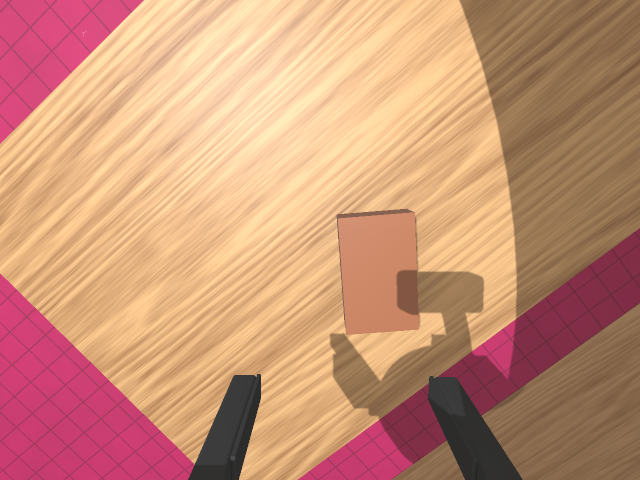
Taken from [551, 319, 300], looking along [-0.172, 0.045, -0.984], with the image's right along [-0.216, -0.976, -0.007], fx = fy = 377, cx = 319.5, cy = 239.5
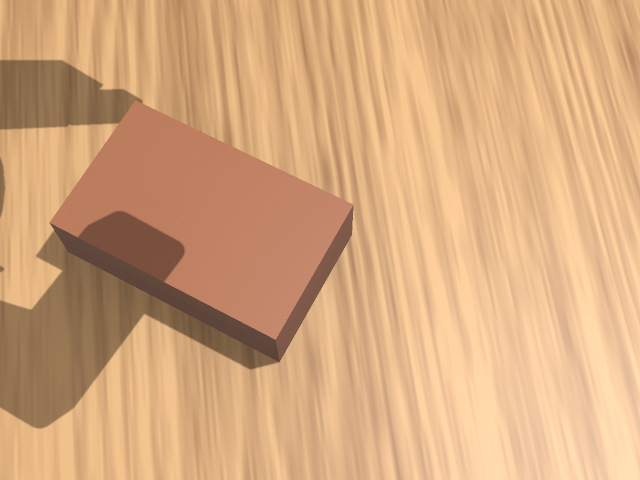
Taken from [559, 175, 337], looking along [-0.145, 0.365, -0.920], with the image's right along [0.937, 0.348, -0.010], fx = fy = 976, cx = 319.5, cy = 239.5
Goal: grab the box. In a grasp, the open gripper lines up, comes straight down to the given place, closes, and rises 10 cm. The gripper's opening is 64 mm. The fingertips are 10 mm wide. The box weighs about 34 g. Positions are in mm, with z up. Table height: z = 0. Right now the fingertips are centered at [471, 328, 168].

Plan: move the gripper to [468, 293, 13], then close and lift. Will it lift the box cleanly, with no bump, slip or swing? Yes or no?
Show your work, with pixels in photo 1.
Open fingertips: [336, 269] and [417, 270]
Their height above the table: 13 mm
Way in: clear.
The fingers overlap it by 14 mm from their tips.
Width at the pads: 56 mm
Once gripped, the pads press on it about 5° from head-on.
Weight: about 34 g
Center of mass: [376, 270], 1 mm horizontally from the middle of where it's gripped
The pads can hold that.
Answer: Yes

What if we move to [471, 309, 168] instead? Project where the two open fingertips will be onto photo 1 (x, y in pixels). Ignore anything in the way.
[310, 375] and [478, 377]

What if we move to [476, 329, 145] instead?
[264, 345] and [409, 346]

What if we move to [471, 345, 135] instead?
[237, 353] and [372, 354]

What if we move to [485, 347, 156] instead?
[213, 345] and [368, 347]

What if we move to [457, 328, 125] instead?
[281, 363] and [409, 364]

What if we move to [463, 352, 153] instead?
[216, 393] and [365, 394]

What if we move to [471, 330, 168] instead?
[256, 386] and [423, 388]

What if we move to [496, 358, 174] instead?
[160, 349] and [338, 351]
